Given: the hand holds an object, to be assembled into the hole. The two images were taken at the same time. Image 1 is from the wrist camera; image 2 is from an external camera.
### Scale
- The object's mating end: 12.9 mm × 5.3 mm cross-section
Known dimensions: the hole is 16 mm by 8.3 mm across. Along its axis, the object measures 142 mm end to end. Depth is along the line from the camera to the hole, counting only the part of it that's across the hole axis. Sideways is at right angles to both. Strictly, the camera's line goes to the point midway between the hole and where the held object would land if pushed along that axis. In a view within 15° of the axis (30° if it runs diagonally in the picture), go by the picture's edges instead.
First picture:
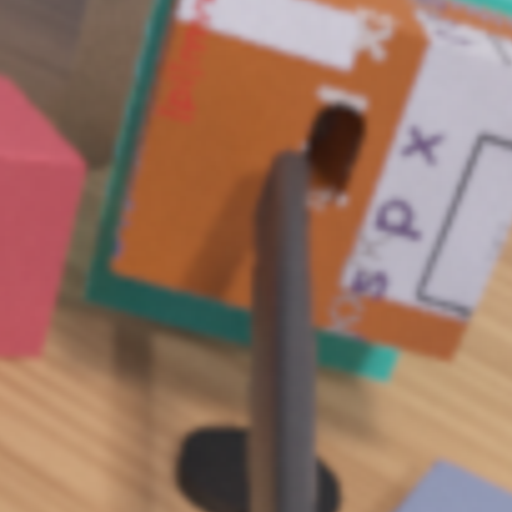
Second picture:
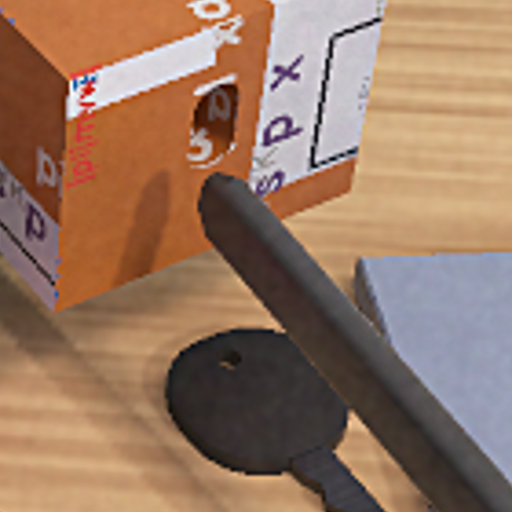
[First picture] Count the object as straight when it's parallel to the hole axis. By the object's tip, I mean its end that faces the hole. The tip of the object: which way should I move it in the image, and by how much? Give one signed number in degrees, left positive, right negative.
3°
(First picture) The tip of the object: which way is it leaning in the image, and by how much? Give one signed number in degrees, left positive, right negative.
-3°
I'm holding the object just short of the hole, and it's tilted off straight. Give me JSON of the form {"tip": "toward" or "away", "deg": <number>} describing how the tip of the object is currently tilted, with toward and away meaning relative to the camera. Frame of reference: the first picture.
{"tip": "toward", "deg": 8}
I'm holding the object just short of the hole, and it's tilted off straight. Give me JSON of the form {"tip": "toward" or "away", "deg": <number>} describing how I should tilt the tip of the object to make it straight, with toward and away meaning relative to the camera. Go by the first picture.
{"tip": "away", "deg": 8}
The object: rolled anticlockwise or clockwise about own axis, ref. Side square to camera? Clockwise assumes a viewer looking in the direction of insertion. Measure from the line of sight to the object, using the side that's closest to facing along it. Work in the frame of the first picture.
Clockwise
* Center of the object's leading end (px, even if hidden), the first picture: [280, 178]
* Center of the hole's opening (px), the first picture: [329, 155]
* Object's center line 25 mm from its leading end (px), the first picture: [280, 268]
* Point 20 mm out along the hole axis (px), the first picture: [339, 201]
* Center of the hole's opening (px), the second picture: [214, 126]
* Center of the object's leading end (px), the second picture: [208, 190]
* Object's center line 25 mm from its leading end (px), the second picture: [316, 315]
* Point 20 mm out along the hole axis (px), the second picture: [299, 205]
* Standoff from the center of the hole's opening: 8.9 mm
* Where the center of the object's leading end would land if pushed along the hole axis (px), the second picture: [172, 154]
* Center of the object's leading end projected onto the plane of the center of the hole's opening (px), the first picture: [277, 158]
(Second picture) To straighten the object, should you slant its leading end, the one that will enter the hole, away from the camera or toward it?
away
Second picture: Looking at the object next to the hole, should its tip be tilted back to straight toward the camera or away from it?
Its tip should be tilted back away from the camera.
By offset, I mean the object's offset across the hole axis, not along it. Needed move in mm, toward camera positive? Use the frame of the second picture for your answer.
-2.3 mm
